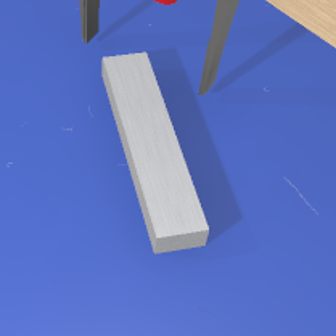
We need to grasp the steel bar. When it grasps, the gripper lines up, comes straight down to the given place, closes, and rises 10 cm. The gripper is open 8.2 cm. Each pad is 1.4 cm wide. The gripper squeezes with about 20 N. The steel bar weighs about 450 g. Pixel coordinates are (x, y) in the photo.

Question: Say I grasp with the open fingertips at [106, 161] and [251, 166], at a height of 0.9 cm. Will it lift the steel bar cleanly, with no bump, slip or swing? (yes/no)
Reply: no
